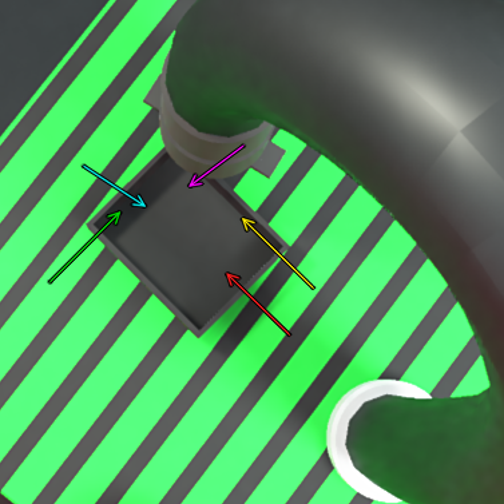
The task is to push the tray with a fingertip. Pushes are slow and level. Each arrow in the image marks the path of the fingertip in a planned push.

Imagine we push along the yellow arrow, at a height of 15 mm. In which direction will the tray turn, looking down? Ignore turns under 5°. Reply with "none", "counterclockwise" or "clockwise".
counterclockwise
